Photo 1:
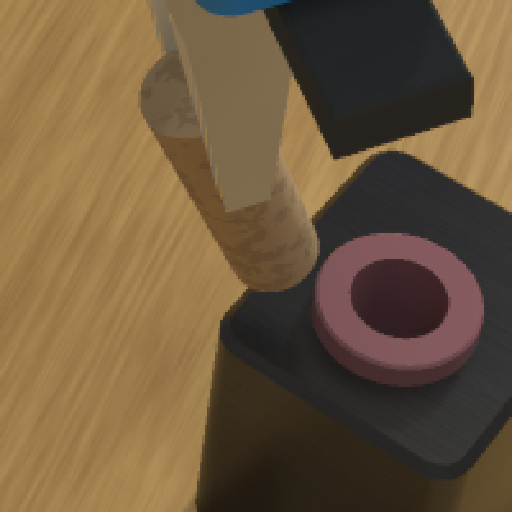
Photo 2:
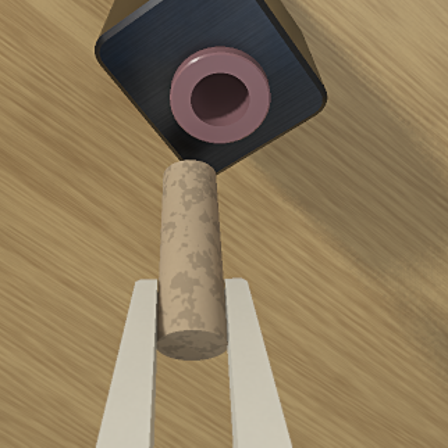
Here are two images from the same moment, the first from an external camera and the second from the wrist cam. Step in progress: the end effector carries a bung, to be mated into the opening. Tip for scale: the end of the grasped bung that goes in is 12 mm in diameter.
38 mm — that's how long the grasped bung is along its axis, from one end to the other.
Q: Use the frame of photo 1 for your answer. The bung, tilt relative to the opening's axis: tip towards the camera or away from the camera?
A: away
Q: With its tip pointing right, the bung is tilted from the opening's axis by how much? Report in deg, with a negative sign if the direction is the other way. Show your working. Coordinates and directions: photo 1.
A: Tip at (274, 251)
10 mm back along its center line: (254, 211)
If it were straight, that would be at (282, 199)
The difference has a component of 25.5 px left
At about 8.25 px/mm, that's 25.5 / 8.25 = 3.1 mm
Its rear end leans asin(3.1 / 10) = 18° that way, so its tip points right
Answer: +18
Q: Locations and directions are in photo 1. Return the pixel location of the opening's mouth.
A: (399, 297)
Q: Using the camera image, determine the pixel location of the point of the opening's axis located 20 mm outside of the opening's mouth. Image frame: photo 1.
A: (421, 196)
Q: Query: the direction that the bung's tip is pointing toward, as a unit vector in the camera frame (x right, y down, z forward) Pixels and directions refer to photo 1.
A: [0.28, 0.60, 0.75]
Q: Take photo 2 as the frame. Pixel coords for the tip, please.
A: (189, 176)
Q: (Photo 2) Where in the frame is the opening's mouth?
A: (220, 100)
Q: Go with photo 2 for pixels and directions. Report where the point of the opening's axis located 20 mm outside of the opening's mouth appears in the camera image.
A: (222, 144)
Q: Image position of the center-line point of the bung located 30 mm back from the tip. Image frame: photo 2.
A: (191, 306)
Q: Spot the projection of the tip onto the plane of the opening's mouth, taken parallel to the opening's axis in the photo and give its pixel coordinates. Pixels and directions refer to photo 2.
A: (190, 161)
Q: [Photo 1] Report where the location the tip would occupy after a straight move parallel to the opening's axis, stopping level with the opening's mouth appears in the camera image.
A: (269, 283)
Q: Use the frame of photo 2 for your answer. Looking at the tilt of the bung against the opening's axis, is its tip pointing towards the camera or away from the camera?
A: towards
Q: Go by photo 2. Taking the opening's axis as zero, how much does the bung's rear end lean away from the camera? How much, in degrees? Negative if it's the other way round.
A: +22
